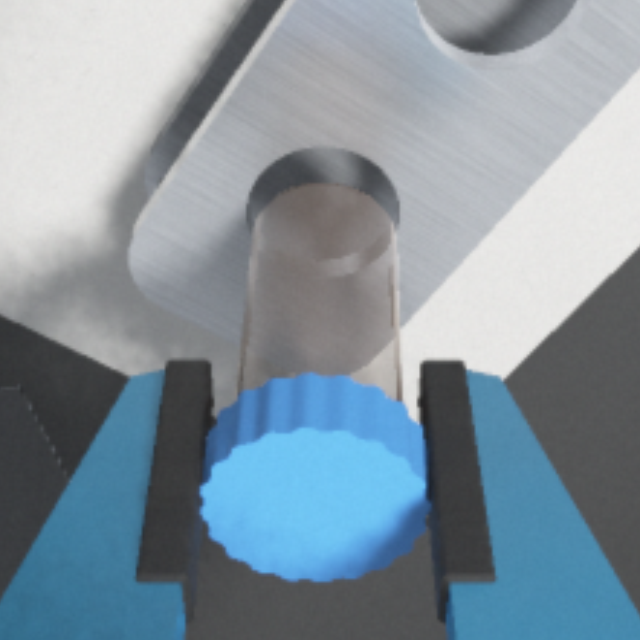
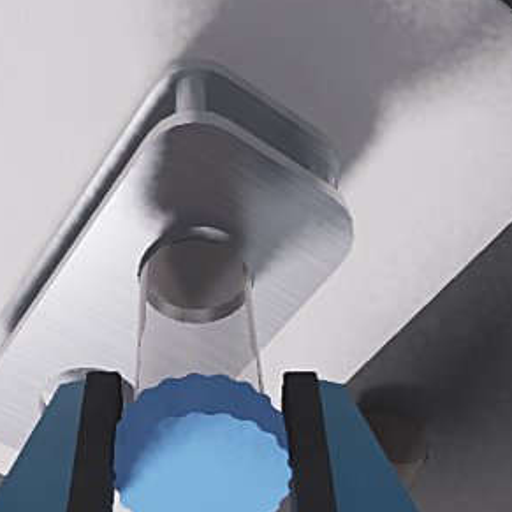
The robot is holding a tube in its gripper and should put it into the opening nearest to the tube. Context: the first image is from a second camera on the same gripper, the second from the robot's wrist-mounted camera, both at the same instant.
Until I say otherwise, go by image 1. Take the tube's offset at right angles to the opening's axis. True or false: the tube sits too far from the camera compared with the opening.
True

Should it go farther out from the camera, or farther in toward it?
Farther in toward the camera, 1.4 mm.

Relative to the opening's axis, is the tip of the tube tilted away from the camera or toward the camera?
toward

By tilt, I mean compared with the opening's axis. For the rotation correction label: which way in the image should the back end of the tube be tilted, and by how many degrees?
Right, 1.5°
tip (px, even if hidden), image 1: (324,239)
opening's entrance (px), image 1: (323,214)
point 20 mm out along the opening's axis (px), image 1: (323,306)
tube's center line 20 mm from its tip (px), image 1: (320,339)
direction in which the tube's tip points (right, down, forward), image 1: [0.03, -0.68, 0.74]
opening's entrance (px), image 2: (196,277)
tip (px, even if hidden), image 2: (195,283)
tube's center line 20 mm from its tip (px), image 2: (197,354)
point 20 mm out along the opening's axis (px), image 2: (195,349)
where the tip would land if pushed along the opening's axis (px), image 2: (195,270)
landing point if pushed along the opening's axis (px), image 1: (324,223)

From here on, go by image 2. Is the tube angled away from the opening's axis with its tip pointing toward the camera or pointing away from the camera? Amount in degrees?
1.7 degrees away

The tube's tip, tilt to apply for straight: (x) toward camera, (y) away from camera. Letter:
x
